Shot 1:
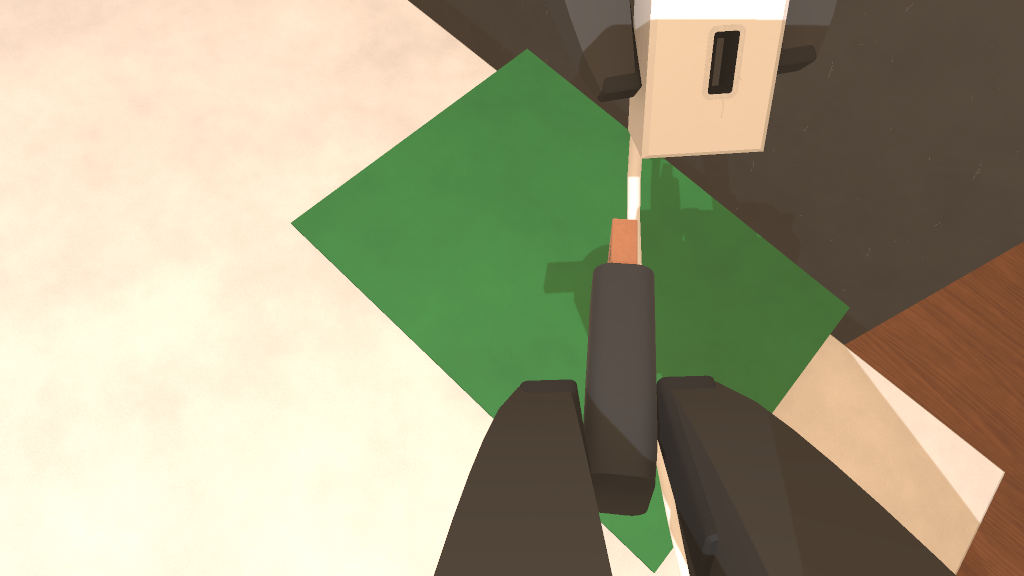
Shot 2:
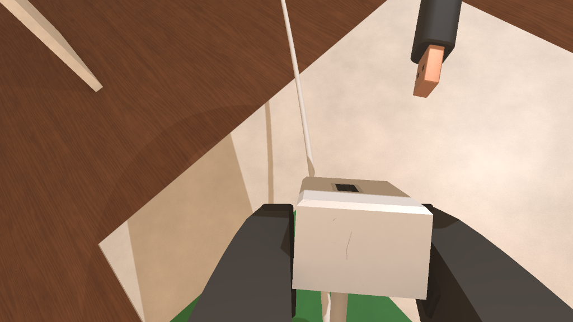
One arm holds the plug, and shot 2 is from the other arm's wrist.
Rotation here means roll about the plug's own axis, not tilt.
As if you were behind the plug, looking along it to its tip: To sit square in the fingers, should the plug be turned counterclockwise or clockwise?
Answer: clockwise

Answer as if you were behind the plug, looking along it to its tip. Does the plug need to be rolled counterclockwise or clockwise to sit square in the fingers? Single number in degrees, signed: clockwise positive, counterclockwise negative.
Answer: 1.9

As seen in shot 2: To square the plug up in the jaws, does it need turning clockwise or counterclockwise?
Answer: counterclockwise

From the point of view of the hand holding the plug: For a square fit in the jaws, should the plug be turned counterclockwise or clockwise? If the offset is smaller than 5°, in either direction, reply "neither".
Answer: neither
